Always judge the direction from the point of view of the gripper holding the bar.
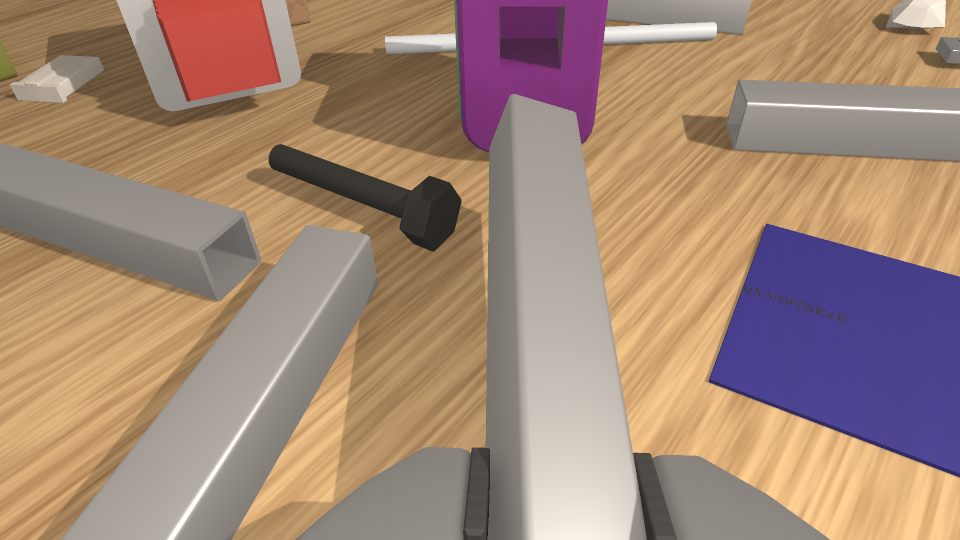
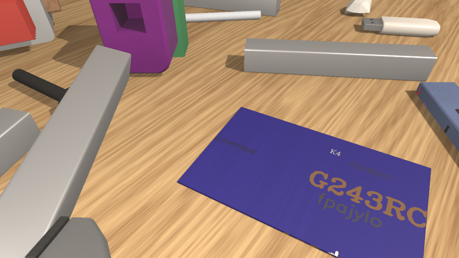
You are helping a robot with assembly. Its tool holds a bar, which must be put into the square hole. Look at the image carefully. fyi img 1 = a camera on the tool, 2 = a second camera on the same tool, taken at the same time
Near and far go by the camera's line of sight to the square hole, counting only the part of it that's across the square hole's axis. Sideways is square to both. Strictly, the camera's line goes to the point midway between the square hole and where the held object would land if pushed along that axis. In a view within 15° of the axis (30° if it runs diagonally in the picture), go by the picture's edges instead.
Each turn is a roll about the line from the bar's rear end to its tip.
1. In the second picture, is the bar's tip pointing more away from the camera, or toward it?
away
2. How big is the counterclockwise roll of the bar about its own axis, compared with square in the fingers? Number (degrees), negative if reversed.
-19
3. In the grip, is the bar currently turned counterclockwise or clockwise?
clockwise
